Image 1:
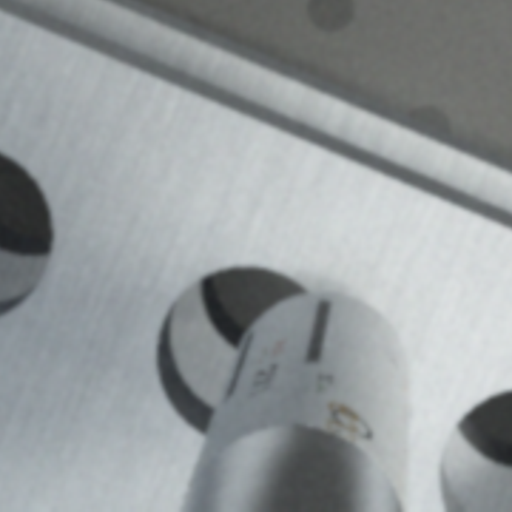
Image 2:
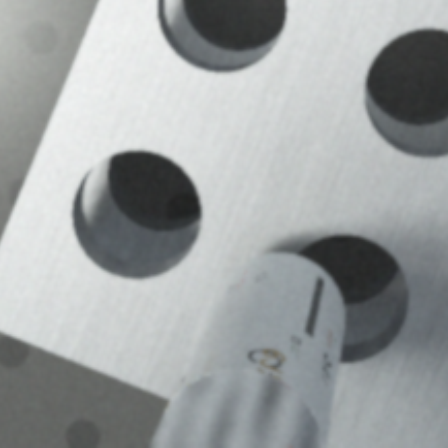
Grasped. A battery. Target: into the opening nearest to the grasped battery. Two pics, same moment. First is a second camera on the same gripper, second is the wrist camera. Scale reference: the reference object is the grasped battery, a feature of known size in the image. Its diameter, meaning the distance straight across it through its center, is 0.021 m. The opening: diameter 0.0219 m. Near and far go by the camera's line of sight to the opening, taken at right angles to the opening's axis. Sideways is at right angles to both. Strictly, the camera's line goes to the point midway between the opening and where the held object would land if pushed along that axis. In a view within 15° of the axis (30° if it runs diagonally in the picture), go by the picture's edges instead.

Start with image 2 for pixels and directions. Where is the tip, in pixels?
x=280, y=315
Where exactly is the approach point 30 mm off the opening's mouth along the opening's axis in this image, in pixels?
x=340, y=397
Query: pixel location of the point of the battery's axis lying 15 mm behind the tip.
x=265, y=367
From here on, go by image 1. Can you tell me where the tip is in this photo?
x=321, y=382
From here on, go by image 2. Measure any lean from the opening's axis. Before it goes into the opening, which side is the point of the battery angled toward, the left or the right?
It's angled toward the right.
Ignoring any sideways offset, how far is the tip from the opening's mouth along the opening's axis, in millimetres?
6 mm
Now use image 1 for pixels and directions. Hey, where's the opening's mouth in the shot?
x=245, y=355
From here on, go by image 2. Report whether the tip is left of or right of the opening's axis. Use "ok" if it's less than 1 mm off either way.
left
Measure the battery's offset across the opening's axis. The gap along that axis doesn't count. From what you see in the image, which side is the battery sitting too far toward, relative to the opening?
The left
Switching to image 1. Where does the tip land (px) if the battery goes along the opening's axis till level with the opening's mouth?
x=328, y=357
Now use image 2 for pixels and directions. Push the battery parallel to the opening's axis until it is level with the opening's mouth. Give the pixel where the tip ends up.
x=283, y=298
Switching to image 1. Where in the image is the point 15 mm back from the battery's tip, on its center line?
x=309, y=444
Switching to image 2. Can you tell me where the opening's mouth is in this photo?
x=343, y=298
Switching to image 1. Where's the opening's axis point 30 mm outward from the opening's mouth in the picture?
x=181, y=496
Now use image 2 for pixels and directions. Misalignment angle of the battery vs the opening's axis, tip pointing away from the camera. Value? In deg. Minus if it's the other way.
-3
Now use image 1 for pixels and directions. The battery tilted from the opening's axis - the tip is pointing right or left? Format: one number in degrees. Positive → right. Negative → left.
-3
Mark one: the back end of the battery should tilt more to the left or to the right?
left
